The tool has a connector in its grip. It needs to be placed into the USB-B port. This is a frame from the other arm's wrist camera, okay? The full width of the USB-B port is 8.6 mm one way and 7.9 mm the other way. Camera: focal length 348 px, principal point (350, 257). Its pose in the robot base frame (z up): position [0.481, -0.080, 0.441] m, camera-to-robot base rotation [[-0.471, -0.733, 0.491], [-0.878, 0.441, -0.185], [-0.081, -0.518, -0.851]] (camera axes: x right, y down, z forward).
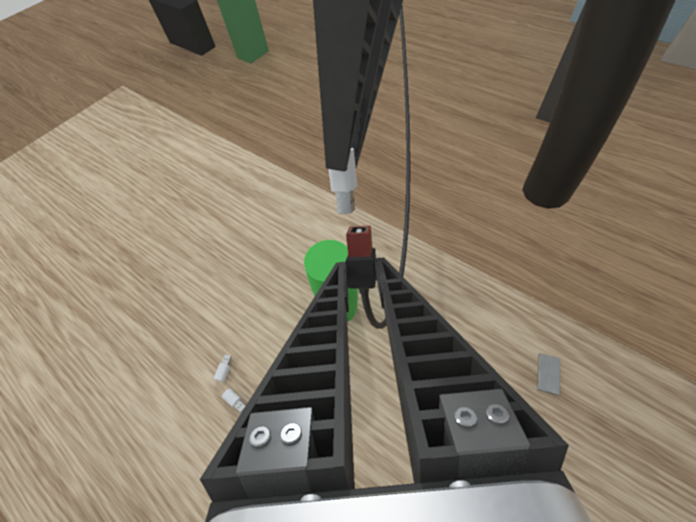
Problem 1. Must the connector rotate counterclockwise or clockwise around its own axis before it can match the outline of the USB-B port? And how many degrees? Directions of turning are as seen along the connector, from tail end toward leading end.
Can't tell exactly from this view: probably between 2.0 deg counterclockwise and 33.0 deg counterclockwise. I'd look again from closer, or from another side.

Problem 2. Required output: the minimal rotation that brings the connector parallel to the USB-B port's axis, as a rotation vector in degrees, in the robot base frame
[1, 1, 0]

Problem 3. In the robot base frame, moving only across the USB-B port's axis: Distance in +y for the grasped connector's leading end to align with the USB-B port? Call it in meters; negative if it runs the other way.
-0.0045

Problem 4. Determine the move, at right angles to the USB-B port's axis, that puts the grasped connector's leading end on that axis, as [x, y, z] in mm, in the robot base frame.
[-2.7, -4.5, 0.4]
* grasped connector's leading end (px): (347, 211)
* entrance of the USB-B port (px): (358, 229)
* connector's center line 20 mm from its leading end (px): (342, 173)
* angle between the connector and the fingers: 13.9 deg
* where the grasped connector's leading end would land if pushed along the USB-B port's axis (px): (348, 230)
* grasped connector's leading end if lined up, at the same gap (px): (357, 211)
